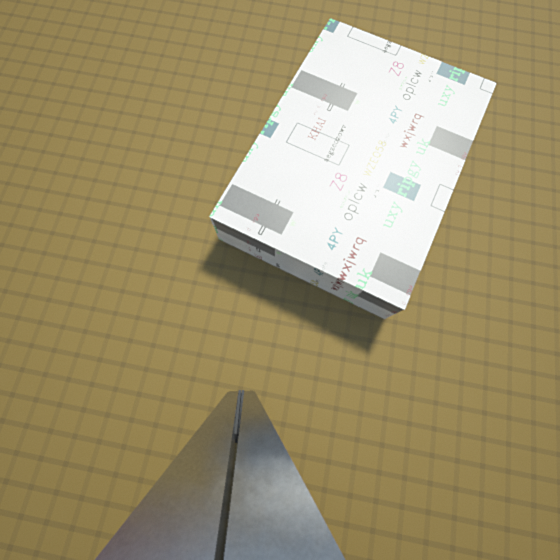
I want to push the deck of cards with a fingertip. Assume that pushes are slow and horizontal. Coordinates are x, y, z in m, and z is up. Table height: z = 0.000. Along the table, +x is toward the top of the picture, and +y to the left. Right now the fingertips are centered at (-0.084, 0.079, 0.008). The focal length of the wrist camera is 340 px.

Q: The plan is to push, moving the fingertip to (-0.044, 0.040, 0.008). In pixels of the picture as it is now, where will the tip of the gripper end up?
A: (359, 272)

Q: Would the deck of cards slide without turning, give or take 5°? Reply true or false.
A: false

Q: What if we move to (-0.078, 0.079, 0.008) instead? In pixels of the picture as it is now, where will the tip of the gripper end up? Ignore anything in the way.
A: (242, 372)

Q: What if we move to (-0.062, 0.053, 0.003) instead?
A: (319, 325)
